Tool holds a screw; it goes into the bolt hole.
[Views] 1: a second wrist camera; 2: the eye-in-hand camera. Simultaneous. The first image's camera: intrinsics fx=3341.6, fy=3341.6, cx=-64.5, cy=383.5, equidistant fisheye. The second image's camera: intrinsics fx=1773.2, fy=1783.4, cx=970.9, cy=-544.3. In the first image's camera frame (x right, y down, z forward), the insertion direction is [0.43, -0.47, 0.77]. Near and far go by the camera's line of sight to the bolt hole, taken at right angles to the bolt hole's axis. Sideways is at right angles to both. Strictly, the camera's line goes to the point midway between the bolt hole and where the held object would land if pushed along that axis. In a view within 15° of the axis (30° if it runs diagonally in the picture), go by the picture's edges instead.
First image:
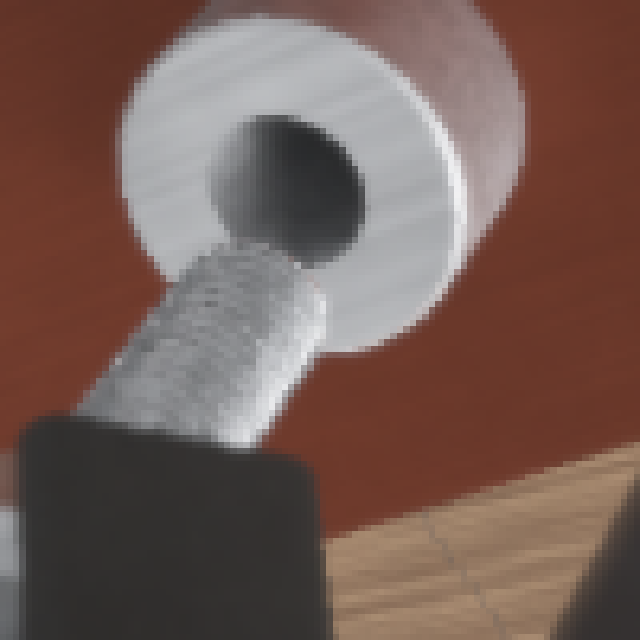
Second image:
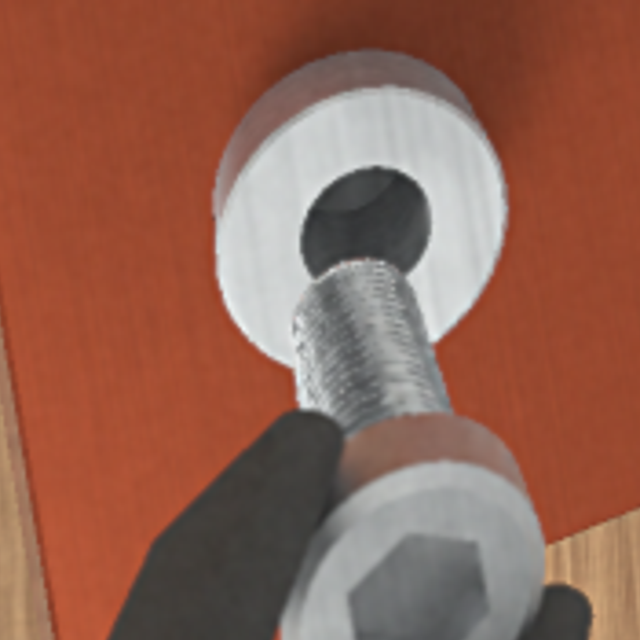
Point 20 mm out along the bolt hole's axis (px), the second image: (398, 341)
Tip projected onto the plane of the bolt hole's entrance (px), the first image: (325, 216)
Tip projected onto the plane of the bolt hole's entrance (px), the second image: (340, 260)
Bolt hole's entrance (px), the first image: (286, 192)
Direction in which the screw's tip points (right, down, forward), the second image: [-0.41, 0.02, 0.91]
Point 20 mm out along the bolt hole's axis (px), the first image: (144, 367)
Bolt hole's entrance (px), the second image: (367, 231)
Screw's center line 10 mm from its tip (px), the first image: (188, 399)
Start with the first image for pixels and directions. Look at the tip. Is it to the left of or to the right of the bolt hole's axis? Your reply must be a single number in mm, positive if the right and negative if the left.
2.4
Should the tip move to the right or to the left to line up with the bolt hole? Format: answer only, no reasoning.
Left
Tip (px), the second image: (354, 318)
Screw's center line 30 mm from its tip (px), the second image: (412, 572)
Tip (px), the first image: (254, 308)
